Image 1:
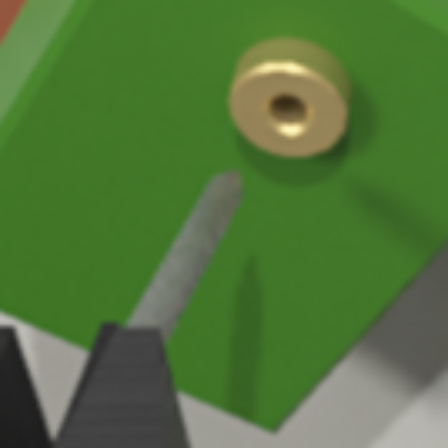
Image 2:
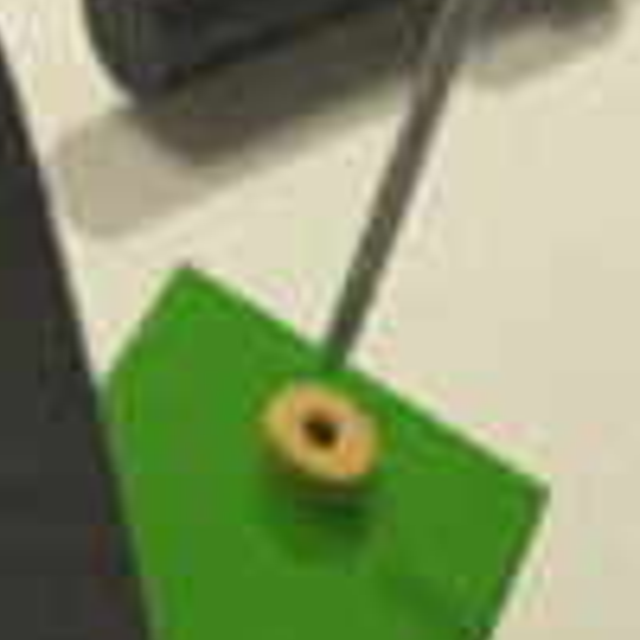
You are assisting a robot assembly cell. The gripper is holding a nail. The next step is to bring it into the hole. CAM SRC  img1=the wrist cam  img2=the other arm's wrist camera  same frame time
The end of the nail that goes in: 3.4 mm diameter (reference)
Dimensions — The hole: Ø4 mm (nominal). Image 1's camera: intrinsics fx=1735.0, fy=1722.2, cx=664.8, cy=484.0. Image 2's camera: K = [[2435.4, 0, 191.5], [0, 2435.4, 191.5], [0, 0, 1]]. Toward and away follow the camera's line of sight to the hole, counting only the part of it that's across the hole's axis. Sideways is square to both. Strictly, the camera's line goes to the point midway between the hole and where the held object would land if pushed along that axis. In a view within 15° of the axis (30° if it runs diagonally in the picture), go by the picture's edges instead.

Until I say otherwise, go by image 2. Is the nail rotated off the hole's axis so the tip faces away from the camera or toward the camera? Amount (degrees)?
toward, 13.5 degrees
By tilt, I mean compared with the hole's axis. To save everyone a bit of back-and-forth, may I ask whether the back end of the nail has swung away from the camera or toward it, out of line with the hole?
Away
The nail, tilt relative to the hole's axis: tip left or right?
right
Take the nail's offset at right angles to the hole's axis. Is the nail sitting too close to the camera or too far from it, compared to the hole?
Too close
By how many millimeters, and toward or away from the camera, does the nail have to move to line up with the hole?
3 mm away from the camera.
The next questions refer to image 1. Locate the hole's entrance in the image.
(287, 113)
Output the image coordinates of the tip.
(236, 171)
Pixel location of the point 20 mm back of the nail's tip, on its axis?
(192, 251)
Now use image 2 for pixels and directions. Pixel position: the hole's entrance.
(324, 430)
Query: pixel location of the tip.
(324, 382)
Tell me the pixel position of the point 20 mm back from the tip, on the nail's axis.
(386, 214)
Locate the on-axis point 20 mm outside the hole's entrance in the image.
(407, 314)
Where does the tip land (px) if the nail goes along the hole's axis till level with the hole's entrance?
(290, 432)
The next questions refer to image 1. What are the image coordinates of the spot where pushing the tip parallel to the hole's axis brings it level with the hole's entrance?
(248, 117)
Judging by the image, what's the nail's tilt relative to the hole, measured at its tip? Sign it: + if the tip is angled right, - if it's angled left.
6.2°
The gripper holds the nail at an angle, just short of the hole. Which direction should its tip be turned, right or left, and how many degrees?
Left, 6.2 degrees
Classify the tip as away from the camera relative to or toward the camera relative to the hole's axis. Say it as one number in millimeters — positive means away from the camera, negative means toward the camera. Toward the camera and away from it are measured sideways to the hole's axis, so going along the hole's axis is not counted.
2
